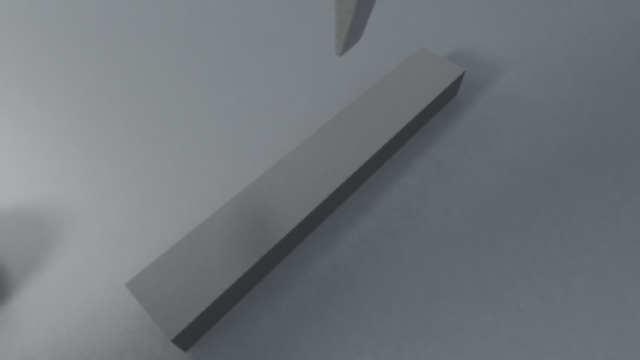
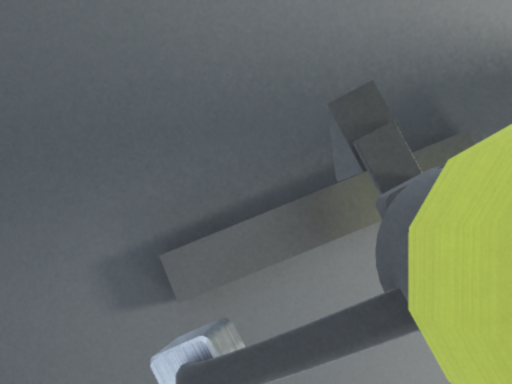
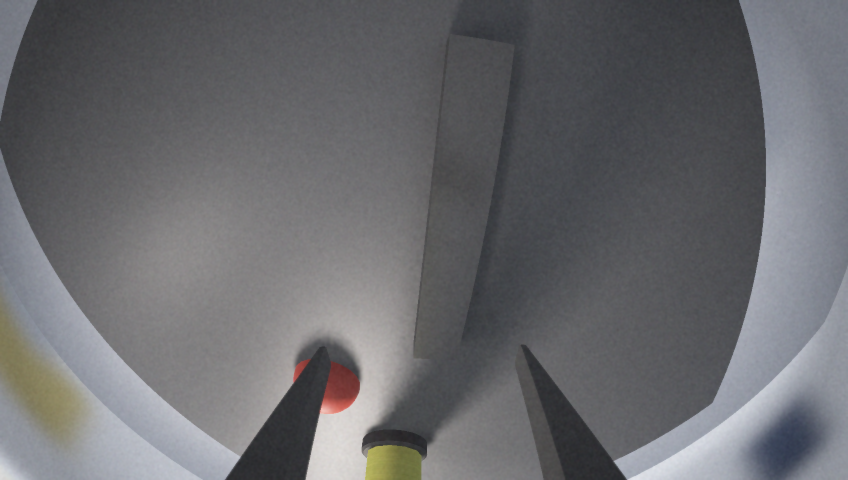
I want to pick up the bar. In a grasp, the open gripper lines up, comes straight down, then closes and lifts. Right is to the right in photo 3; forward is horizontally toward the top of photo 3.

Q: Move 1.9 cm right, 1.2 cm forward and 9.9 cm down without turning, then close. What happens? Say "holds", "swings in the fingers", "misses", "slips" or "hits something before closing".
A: holds
